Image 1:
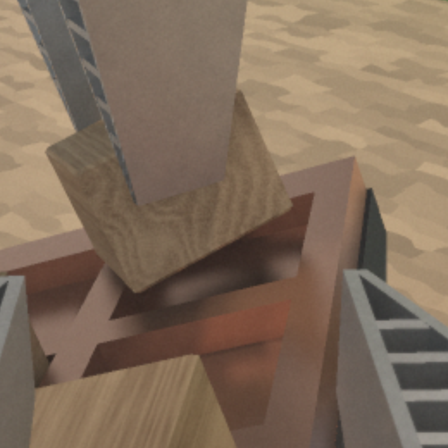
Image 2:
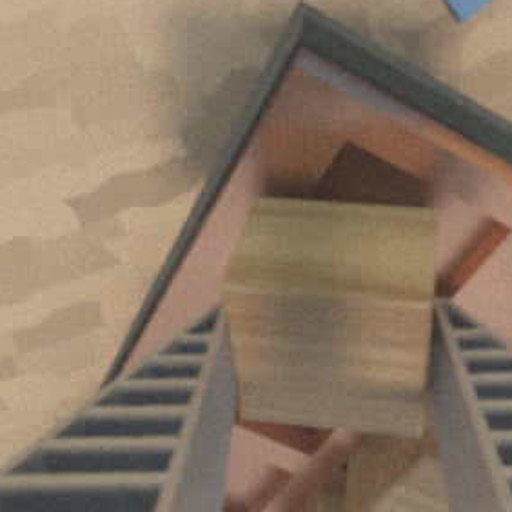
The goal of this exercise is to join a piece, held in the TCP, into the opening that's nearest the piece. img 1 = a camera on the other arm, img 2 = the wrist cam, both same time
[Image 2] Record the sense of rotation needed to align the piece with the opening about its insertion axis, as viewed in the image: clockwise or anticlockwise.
clockwise
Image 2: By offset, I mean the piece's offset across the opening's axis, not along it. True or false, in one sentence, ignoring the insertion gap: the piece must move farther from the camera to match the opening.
False, it must not move farther from the camera.
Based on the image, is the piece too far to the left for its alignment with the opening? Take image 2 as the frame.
Yes
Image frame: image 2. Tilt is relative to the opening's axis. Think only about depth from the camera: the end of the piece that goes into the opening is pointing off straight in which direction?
Toward the camera
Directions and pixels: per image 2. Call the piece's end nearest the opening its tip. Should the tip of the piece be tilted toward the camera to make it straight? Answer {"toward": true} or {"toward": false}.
{"toward": false}
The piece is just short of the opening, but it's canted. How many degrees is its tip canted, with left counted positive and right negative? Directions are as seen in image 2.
-4°
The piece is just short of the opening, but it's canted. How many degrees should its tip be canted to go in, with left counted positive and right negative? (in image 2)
+4°
